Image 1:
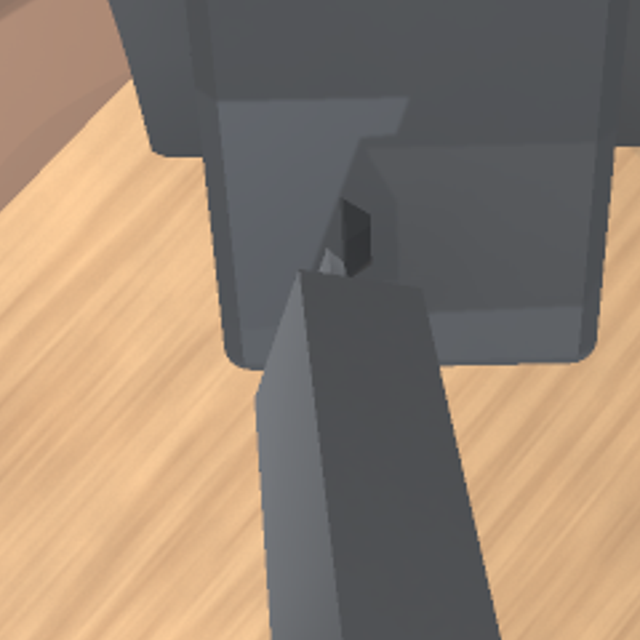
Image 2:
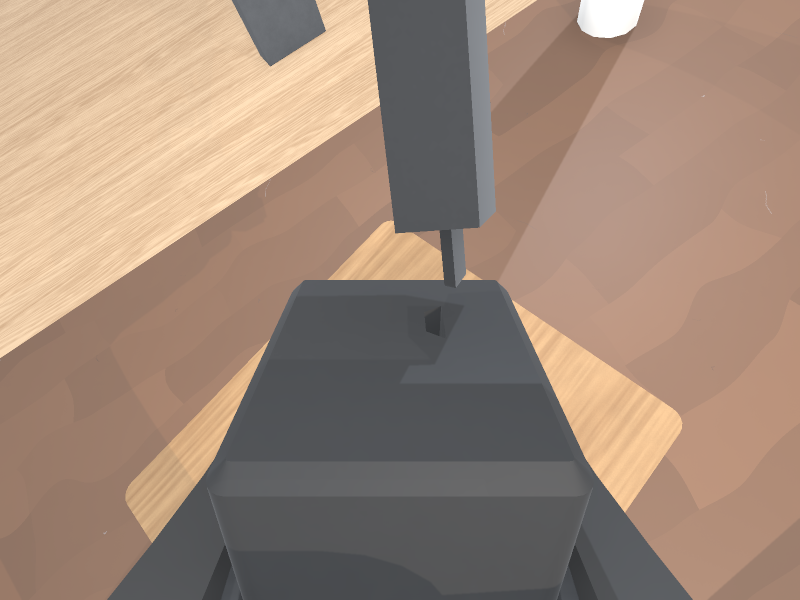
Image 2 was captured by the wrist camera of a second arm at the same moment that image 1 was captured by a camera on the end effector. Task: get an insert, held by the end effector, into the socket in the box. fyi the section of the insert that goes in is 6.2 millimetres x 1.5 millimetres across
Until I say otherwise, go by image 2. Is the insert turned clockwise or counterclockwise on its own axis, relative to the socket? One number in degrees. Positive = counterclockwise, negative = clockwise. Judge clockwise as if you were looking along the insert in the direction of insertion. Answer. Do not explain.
-18
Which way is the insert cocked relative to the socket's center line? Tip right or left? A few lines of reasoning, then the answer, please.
Tip at (454, 281)
20 mm back along its center line: (439, 95)
If it were straight, that would be at (467, 91)
The difference has a component of 28.2 px left
At about 10.14 px/mm, that's 28.2 / 10.14 = 2.8 mm
Its tail end leans asin(2.8 / 20) = 8° that way, so its tip points right
Answer: Right
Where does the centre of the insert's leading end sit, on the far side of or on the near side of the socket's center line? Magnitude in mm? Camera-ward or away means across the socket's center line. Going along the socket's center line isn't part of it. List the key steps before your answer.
Image 2: tip at (454, 281), socket at (434, 321)
Image 1: tip at (326, 279), socket at (356, 240)
Let g be the gap along the axis, d the offset away from image 2's camera, and s the offset to the right in image 2
s ≈ 2.2 mm
In image 2 it looks 4.8 mm out along the axis: 0.85 g + 0.52 d - 0.01 s = 4.8
In image 1 it looks 3.0 mm out along the axis: 0.46 g + 0.88 d - 0.06 s = 3.0
Solving: g = 5.1 mm, d = 0.9 mm
Answer: 0.9 mm to the far side
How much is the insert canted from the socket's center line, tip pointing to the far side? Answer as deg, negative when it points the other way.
-12
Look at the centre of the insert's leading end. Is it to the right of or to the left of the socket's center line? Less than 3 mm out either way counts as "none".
none
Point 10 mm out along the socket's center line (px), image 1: (354, 306)
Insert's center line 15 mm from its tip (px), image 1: (347, 431)
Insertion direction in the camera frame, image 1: [0.00, -0.54, 0.84]
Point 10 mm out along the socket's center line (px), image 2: (437, 244)
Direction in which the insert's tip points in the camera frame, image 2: [0.12, 0.95, 0.28]
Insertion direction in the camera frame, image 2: [0.00, 0.88, 0.48]
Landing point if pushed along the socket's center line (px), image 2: (452, 319)
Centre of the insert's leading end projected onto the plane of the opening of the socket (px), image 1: (328, 246)
